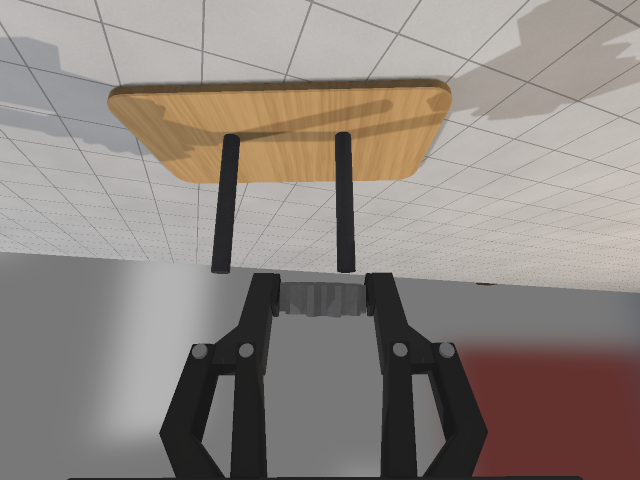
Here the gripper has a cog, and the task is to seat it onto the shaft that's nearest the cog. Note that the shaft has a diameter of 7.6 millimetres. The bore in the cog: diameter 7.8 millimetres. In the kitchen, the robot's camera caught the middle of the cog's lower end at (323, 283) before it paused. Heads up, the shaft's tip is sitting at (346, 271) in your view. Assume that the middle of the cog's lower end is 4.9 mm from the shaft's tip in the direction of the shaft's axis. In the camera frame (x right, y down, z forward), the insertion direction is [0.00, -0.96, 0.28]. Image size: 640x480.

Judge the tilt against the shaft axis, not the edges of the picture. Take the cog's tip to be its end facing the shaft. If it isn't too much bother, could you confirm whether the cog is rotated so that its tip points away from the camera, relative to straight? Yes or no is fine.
No
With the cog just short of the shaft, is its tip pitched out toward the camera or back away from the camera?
Out toward the camera
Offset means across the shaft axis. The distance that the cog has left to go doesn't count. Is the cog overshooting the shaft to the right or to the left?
left
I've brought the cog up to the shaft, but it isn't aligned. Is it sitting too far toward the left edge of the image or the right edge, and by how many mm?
The left edge, 9.6 mm
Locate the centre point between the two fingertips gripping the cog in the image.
(322, 279)
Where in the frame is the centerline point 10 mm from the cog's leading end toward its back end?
(322, 308)
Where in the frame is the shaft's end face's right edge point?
(355, 271)
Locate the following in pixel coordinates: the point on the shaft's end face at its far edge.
(346, 272)
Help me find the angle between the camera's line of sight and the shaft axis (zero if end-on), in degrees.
80°
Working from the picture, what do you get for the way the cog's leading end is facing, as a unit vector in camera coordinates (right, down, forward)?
[0.03, -1.00, 0.10]
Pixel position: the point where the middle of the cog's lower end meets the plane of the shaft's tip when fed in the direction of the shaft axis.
(323, 271)
